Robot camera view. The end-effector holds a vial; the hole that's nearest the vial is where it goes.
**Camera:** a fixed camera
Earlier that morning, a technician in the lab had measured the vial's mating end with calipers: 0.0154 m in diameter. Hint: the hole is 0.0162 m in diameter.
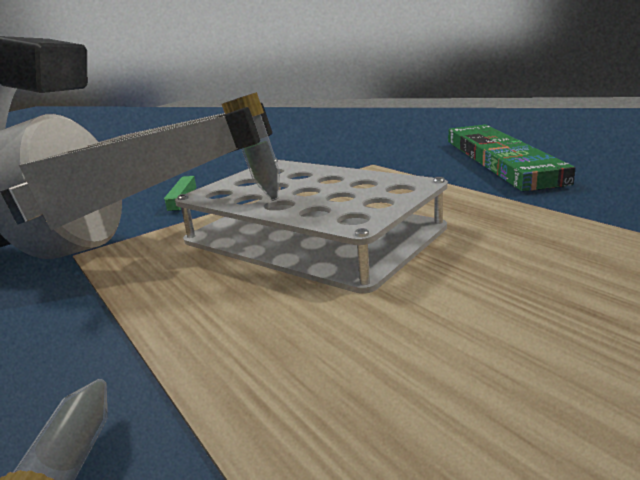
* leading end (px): (274, 199)
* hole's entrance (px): (279, 204)
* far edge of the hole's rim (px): (278, 200)
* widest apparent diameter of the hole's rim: 30 px
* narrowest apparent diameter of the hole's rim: 10 px
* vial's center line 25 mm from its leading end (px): (259, 155)
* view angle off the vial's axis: 79 deg
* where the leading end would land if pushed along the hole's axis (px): (275, 203)
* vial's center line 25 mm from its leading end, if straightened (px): (268, 154)
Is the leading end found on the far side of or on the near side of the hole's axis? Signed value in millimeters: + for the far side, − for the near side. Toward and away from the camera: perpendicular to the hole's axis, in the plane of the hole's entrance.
+2.8
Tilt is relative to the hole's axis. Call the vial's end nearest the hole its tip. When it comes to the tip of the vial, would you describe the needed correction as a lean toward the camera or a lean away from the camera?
Away
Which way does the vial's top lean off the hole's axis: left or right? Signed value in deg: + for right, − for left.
-12
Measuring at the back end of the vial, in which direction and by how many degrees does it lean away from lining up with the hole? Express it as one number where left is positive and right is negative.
+12°
